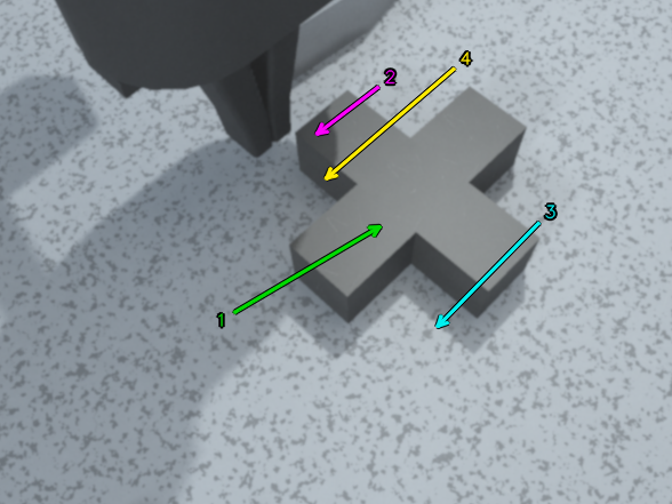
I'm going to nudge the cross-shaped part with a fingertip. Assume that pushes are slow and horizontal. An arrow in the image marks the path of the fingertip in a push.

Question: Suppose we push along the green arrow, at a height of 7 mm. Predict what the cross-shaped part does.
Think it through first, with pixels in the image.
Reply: The push goes from (234, 312) to (379, 226).
In the image, it goes mostly right.
The center of mass is at (410, 201). Projected to the push's height, it's at (409, 208).
The push's line passes through the center of mass.
Pushing right, through the center of mass, slides it with almost no turn.
Answer: It slides along with almost no turn.
